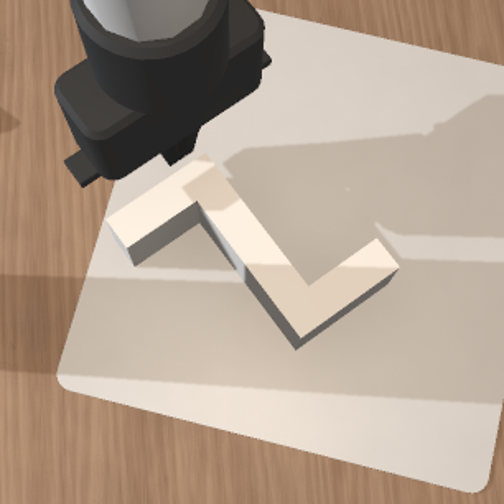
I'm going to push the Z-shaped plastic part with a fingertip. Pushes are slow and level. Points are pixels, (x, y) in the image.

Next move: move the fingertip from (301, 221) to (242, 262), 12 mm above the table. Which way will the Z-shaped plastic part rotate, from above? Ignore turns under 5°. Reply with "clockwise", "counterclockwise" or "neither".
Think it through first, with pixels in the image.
In the image, it goes mostly left.
The center of mass is at (251, 253).
The push's line passes through the center of mass.
Pushing left, through the center of mass, slides it with almost no turn.
Answer: neither
